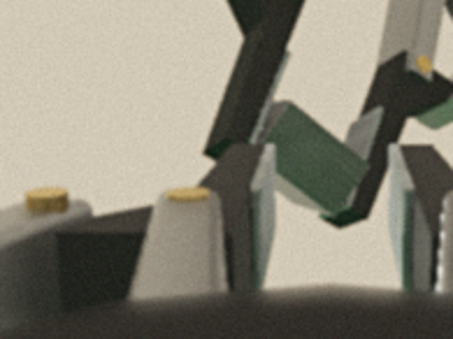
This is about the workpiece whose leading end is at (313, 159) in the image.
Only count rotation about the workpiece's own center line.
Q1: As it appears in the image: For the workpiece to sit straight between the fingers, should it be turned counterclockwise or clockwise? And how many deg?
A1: counterclockwise, 8°
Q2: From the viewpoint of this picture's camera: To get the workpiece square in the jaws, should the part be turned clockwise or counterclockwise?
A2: counterclockwise
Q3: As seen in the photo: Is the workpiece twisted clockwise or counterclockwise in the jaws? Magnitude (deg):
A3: clockwise, 8°
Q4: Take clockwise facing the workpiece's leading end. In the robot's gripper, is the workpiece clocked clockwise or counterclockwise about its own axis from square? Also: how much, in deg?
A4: clockwise, 8°
